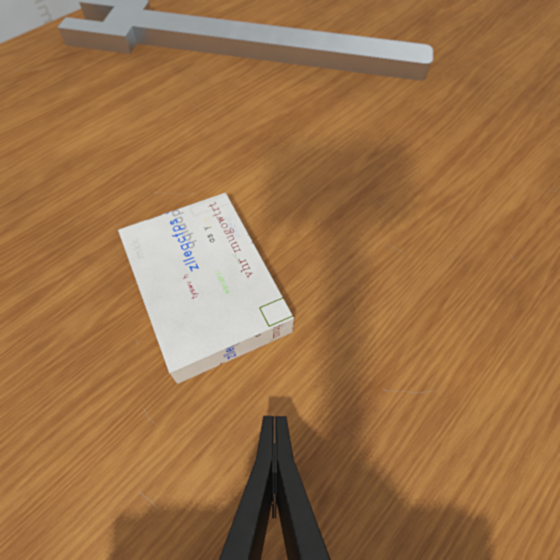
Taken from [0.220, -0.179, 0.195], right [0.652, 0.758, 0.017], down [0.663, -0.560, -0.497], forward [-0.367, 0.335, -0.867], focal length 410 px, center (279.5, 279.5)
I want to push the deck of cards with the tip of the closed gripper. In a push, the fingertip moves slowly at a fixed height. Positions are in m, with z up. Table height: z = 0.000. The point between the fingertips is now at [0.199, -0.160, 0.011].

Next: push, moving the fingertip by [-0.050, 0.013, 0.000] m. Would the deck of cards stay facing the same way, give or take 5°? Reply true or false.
true

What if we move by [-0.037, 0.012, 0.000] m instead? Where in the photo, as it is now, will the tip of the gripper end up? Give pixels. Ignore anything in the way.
[243, 355]

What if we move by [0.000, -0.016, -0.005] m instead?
[245, 463]
